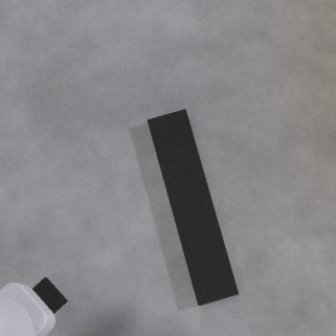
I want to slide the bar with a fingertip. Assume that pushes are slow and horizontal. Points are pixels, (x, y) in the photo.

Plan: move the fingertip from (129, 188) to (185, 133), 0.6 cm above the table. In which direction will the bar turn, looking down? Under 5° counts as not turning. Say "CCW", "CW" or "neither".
CW
